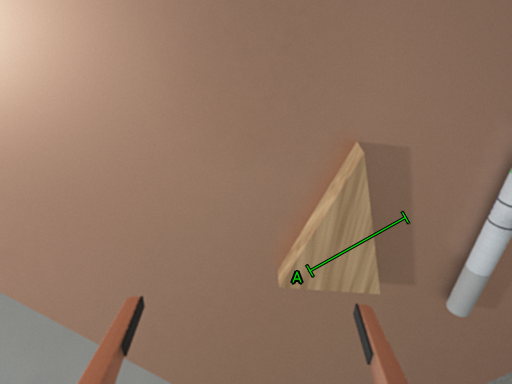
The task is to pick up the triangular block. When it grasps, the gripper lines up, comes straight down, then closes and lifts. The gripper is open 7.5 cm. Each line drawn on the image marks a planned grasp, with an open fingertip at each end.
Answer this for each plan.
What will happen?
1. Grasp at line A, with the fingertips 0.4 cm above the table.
A finger hits the triangular block on the way in.
